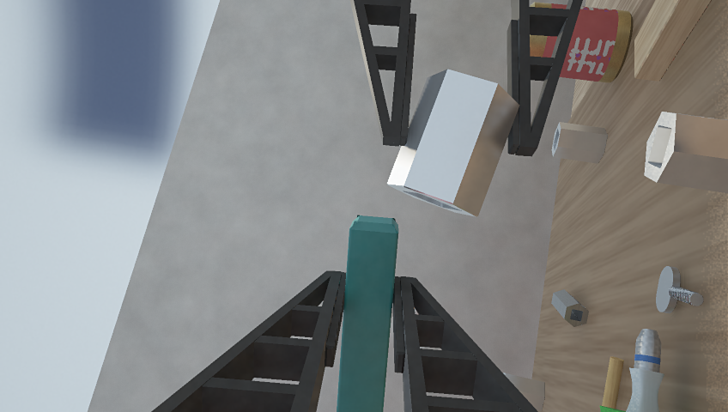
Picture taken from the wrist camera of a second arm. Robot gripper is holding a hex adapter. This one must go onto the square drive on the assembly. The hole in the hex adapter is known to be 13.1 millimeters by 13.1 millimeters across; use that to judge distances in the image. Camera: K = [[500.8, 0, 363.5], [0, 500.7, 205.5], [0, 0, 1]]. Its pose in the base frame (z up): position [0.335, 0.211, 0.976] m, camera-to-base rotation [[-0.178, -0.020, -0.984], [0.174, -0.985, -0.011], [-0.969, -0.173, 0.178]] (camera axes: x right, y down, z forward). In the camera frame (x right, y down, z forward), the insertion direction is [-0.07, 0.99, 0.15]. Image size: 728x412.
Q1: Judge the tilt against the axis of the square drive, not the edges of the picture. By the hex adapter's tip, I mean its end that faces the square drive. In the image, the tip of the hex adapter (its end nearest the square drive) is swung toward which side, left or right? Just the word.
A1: left
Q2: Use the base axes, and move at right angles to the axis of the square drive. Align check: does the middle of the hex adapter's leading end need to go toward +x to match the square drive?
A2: yes
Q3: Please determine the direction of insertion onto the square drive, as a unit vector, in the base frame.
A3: [-0.16, -0.98, -0.07]
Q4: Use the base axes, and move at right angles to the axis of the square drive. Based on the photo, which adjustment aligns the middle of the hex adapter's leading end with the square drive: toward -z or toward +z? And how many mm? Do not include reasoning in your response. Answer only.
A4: +z, 14 mm
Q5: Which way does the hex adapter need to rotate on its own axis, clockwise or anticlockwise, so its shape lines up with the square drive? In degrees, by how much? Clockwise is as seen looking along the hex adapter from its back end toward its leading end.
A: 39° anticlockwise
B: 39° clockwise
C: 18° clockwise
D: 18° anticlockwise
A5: C
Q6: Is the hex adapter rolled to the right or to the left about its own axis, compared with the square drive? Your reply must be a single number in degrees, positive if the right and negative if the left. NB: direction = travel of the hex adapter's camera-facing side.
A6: 18
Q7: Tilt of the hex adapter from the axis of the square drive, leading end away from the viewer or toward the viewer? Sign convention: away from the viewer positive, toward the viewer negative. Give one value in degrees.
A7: -12
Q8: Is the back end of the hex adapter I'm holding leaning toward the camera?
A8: No.
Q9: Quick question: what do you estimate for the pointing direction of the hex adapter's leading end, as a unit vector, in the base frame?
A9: [0.07, -0.98, 0.18]
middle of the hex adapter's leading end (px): (431, 200)
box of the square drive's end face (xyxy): [354, 214, 395, 224]
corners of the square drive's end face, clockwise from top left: (357, 214), (395, 217), (394, 224), (354, 221)
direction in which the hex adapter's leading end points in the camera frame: [-0.35, 0.93, -0.02]
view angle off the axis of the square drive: 80°
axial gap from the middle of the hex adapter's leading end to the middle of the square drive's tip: 6 mm
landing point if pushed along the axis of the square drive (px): (429, 223)
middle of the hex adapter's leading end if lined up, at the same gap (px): (377, 196)
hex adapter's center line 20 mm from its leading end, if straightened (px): (438, 124)
